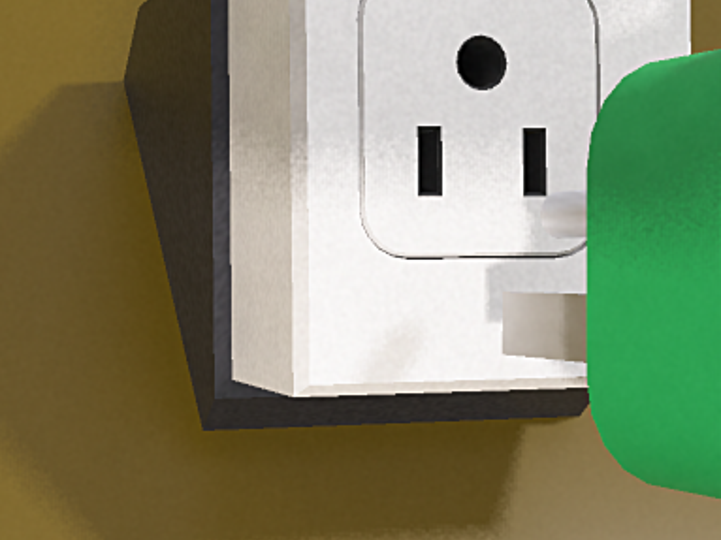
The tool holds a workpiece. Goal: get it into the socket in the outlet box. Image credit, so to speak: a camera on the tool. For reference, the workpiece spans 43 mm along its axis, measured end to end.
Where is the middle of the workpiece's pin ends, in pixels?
[555, 272]
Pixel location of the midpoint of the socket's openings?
[482, 115]
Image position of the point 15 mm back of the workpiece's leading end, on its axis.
[670, 273]
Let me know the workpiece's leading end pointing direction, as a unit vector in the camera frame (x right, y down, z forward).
[-0.39, 0.01, 0.92]
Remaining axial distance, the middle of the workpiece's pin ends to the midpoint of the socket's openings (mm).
11.0 mm
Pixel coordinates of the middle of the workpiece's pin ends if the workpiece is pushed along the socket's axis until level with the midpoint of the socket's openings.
[500, 272]
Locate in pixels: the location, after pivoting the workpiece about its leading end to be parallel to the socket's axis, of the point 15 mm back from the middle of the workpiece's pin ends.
[646, 273]
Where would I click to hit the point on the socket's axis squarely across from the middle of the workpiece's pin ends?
[535, 103]
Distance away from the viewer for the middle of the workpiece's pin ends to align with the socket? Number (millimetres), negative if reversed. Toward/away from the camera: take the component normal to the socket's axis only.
-0.1
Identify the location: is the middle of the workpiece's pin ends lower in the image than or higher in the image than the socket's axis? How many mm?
Lower, 17.5 mm
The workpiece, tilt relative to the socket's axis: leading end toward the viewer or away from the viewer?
Toward
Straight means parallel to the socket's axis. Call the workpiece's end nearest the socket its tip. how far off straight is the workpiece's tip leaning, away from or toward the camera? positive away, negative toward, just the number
-10°
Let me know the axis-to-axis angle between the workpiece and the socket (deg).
10°
